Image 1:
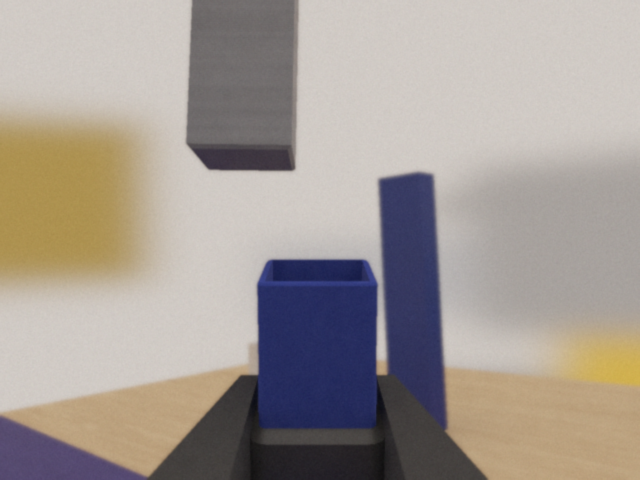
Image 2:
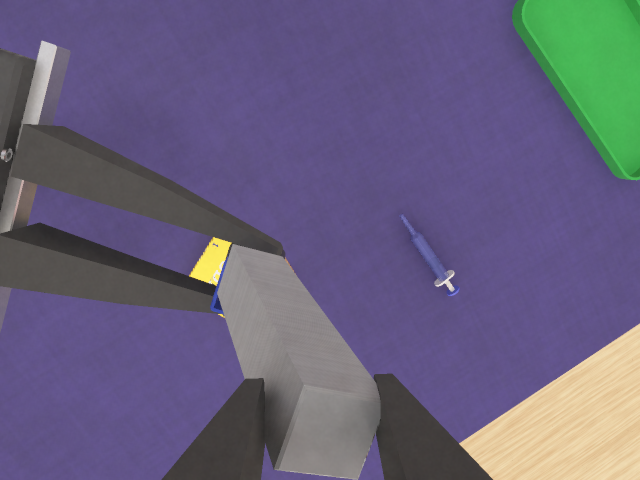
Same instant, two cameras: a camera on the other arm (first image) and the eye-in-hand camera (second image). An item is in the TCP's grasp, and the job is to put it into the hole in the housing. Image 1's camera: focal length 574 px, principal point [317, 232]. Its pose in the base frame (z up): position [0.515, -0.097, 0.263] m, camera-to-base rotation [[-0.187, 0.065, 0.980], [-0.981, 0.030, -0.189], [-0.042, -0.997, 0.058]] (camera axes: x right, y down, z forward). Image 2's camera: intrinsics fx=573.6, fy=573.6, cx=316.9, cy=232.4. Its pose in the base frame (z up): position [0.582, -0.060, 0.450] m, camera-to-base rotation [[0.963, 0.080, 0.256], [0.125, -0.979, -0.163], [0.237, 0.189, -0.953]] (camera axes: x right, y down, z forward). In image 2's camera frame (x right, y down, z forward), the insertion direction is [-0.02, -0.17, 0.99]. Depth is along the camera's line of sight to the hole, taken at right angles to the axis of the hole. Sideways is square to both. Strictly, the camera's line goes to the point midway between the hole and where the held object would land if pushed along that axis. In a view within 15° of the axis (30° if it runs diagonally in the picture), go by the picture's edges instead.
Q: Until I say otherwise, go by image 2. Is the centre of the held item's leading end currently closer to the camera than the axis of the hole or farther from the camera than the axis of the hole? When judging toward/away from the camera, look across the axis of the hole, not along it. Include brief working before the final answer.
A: Image 2: tip at [249, 273], hole at [243, 293]
Image 1: tip at [245, 160], hole at [317, 269]
Let g be the gap along the axis, d the offset away from image 2's camera, and s the offset to the right in image 2
s ≈ -0.4 mm
In image 2 it looks -6.1 mm out along the axis: 0.29 g + 0.96 d = -6.1
In image 1 it looks 17.8 mm out along the axis: 0.98 g - 0.01 d + 0.22 s = 17.8
Solving: g = 18.1 mm, d = -11.8 mm
Answer: closer

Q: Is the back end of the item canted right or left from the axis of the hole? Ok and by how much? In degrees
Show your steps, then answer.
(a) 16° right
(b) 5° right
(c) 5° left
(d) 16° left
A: Tip at [249, 273]
50 mm back along its center line: [286, 345]
If it were straight, that would be at [228, 328]
The difference has a component of 61.4 px right
At about 4.49 px/mm, that's 61.4 / 4.49 = 13.7 mm
Its back end leans asin(13.7 / 50) = 16° that way, so its tip points left
Answer: a

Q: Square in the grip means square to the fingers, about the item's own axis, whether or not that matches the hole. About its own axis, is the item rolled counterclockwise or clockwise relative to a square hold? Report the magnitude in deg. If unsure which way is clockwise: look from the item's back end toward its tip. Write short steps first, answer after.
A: Across its tip, its midline runs from [226, 268] to [272, 279]
Square in the fingers, that would run from [225, 277] to [273, 271]
So it's rolled about 21° clockwise
Answer: clockwise, 21°

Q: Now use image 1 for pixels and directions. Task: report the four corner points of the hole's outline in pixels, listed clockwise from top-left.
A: [272, 260], [362, 260], [370, 281], [264, 281]

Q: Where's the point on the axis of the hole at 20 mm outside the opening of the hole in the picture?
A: [317, 149]

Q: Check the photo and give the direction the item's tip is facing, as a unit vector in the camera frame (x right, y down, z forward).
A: [-0.01, 0.99, -0.12]

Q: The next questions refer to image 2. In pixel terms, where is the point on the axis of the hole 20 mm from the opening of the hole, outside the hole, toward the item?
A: [236, 310]

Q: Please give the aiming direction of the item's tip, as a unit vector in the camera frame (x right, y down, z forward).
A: [-0.28, -0.26, 0.93]

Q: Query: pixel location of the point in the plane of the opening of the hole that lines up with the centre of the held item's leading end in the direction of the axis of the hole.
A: [254, 261]

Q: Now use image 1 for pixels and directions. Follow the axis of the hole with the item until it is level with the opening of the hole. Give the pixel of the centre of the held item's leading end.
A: [247, 269]
